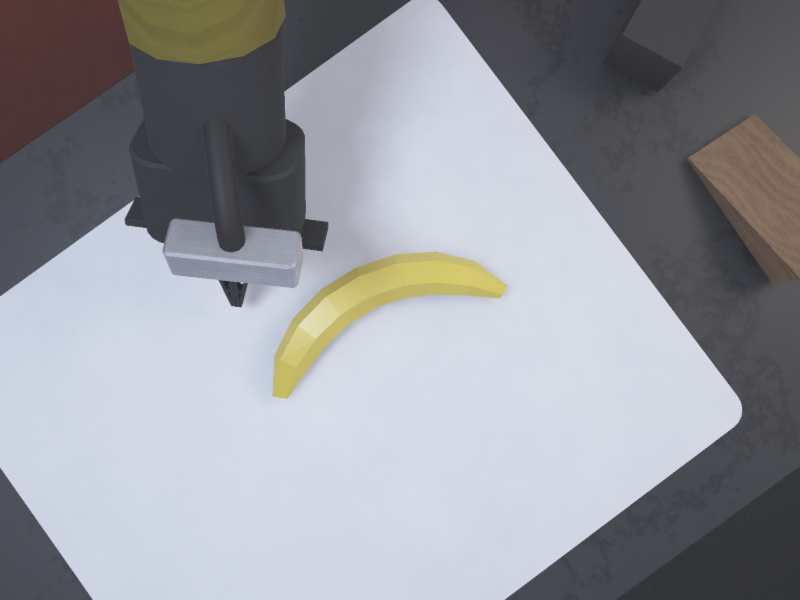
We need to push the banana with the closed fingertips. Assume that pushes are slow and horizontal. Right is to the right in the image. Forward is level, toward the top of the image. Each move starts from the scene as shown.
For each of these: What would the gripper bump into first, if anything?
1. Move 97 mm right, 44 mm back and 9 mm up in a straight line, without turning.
The banana
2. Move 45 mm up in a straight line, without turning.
Nothing
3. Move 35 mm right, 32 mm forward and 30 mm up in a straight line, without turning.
Nothing
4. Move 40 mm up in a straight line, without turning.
Nothing
